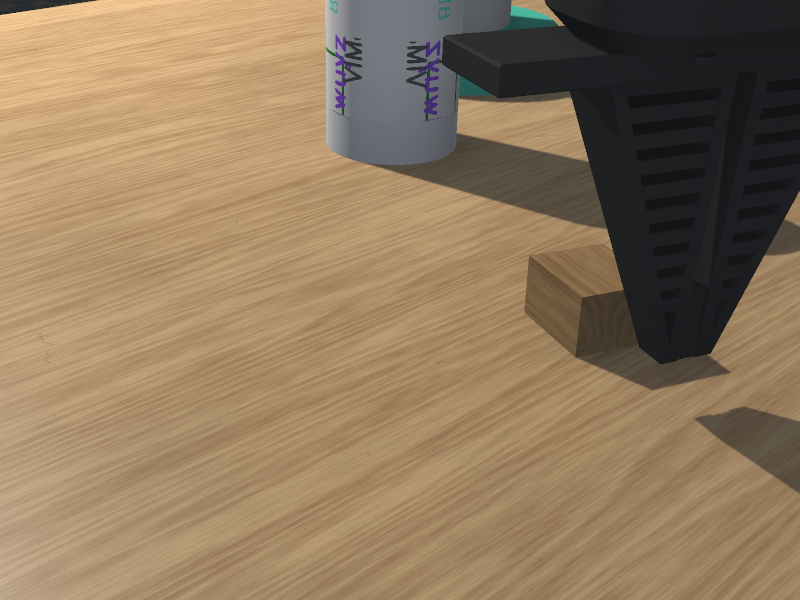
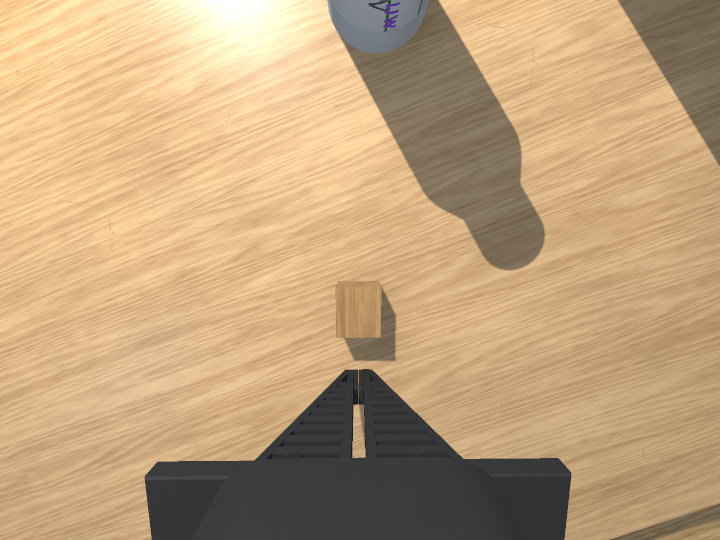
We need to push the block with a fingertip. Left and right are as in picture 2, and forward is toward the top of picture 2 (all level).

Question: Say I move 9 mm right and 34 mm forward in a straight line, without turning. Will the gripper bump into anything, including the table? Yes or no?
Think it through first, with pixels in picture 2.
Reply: Path of the gripper's tip: (358, 376) to (376, 312)
Height above the table: 12 mm to 12 mm
After 19 mm, a finger hits the block at (379, 337).
Answer: Yes
